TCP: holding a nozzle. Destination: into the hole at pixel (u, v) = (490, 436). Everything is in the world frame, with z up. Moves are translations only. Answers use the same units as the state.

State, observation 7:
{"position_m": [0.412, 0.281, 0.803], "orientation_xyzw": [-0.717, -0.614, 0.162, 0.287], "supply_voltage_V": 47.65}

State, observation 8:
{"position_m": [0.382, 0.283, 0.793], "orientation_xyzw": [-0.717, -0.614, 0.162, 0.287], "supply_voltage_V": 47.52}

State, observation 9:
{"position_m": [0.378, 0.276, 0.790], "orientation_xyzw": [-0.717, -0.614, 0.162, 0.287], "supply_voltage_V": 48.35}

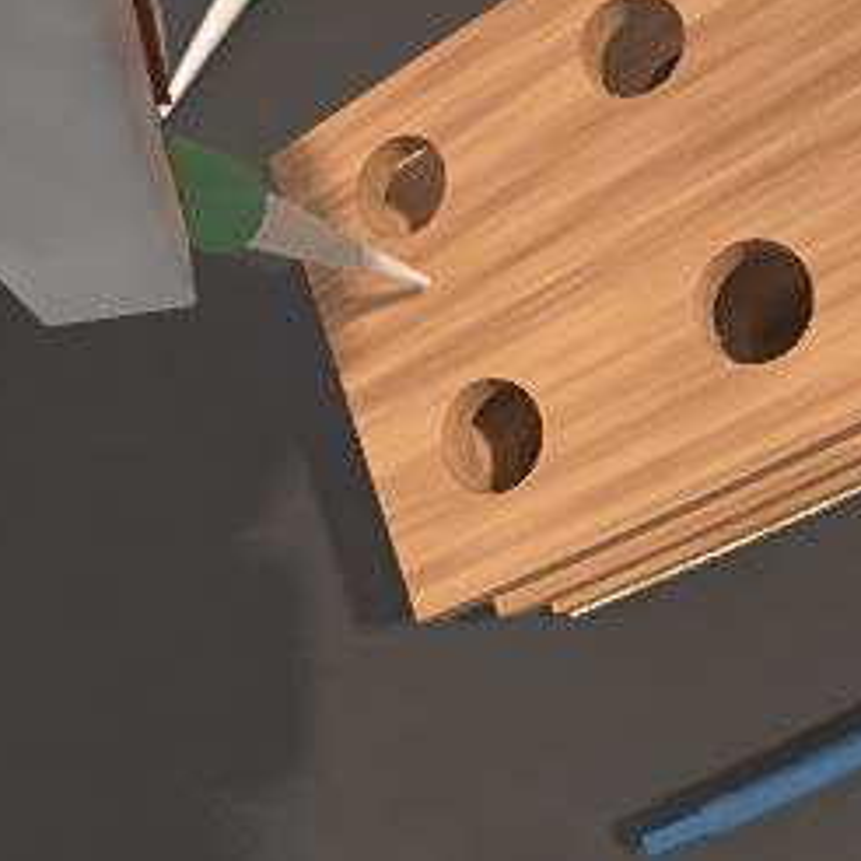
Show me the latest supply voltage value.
48.35 V
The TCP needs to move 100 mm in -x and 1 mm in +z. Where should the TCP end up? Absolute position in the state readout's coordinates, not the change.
[0.278, 0.276, 0.791]
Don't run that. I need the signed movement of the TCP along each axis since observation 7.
[-0.034, -0.005, -0.013]
